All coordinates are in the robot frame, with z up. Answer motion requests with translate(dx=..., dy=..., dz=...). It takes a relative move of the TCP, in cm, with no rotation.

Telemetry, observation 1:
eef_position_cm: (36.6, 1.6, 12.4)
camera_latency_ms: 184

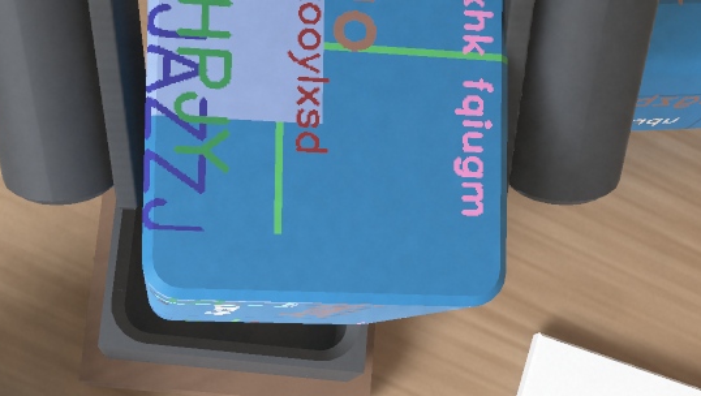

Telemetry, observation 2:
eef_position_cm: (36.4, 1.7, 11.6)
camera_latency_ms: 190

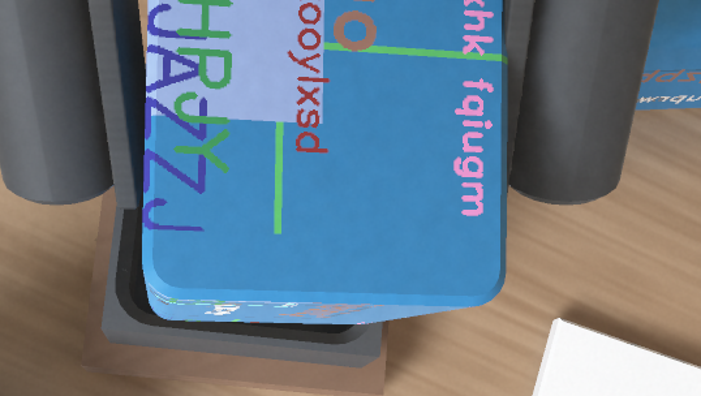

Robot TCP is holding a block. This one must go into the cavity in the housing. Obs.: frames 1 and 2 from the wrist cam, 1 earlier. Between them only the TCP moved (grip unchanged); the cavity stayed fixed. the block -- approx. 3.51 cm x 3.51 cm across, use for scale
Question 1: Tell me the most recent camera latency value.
190 ms
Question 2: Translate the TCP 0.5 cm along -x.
translate(dx=-0.5, dy=0.0, dz=0.0)
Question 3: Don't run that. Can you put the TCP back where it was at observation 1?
translate(dx=0.2, dy=-0.1, dz=0.8)
